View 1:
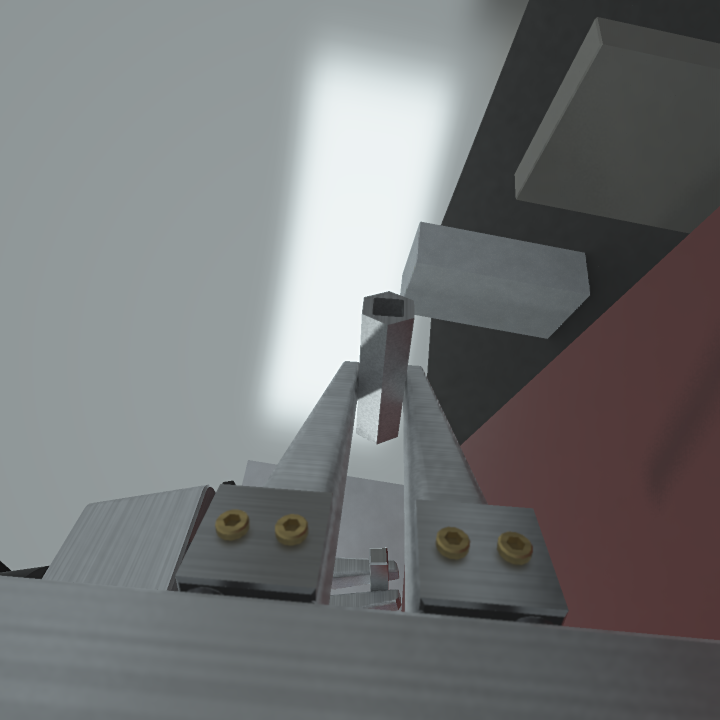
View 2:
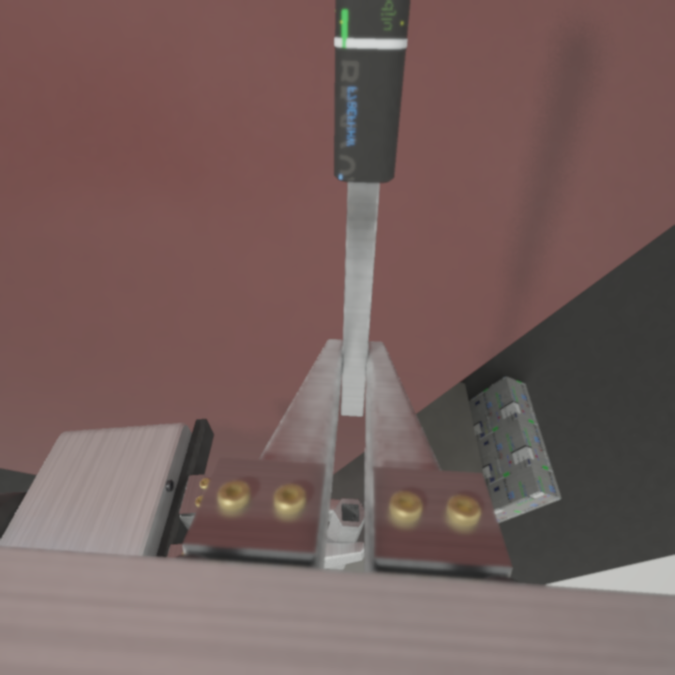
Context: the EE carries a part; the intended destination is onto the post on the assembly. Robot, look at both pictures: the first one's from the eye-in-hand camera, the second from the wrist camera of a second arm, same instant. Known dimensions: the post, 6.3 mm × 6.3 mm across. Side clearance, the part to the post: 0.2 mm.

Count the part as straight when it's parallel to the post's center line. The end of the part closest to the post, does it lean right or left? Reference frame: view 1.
It leans left.
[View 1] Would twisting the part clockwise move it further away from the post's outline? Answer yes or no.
Yes
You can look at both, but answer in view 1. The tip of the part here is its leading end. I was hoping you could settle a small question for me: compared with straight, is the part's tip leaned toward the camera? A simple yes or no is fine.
No
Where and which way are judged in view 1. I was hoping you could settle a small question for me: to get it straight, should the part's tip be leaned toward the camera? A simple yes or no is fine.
Yes
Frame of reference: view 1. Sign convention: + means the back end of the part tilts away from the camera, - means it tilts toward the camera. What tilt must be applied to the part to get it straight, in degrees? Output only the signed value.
+8
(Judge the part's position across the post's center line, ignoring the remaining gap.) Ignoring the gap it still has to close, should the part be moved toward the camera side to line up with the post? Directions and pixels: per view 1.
Yes
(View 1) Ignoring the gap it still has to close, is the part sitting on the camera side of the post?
No
